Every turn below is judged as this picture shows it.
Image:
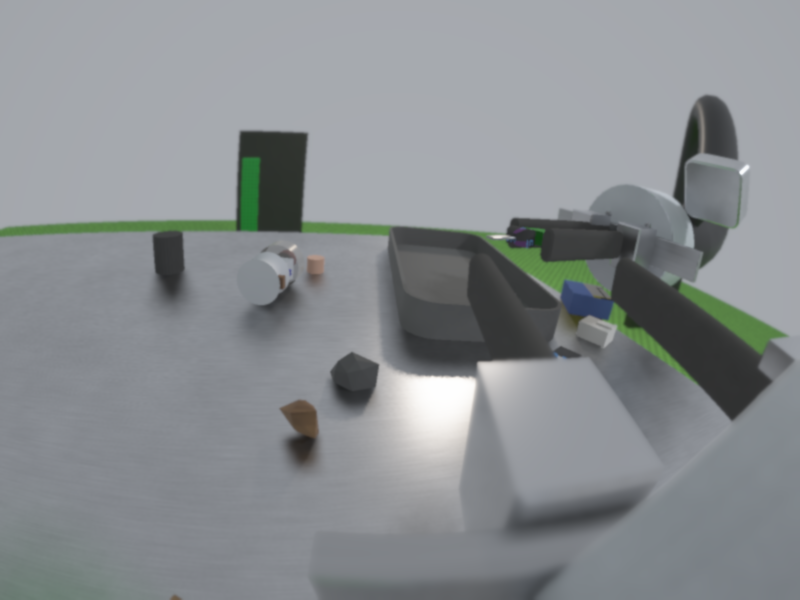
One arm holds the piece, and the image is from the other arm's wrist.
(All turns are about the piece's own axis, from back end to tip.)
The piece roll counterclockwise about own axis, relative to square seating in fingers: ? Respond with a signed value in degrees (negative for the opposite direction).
5
